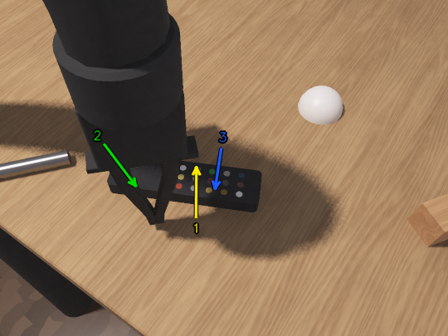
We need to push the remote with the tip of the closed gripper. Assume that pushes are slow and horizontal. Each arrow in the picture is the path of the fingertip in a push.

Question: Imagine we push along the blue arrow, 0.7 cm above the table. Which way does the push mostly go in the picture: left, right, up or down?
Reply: down

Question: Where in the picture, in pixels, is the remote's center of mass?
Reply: (185, 181)

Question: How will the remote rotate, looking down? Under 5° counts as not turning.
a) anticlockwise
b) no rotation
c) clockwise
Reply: c
